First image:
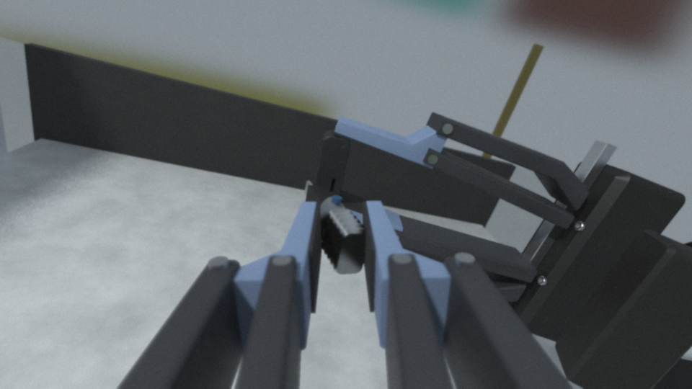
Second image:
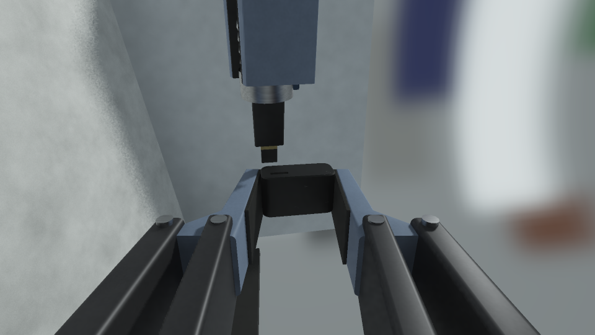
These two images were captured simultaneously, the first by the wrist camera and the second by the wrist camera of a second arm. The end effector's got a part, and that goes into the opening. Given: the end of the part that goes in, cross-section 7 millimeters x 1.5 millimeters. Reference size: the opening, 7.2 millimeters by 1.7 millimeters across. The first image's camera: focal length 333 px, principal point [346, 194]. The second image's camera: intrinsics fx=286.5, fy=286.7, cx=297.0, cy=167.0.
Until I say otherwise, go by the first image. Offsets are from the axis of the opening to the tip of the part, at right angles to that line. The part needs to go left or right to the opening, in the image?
Right
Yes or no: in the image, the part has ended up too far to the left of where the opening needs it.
Yes
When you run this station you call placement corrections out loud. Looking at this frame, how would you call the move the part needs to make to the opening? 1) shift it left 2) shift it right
2
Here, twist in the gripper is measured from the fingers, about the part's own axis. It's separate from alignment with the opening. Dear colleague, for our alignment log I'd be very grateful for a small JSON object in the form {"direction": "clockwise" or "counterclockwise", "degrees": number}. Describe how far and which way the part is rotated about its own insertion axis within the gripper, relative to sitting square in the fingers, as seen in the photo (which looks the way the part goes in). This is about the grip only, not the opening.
{"direction": "clockwise", "degrees": 13}
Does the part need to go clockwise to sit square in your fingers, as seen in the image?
No
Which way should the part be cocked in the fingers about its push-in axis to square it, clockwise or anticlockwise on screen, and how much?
anticlockwise, 13°
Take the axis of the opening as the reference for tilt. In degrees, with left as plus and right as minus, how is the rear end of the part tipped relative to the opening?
-21°
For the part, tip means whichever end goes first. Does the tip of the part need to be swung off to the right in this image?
Yes.
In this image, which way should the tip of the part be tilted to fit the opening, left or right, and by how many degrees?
Right, 21 degrees
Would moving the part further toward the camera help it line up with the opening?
Yes
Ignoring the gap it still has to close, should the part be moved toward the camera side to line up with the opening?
Yes
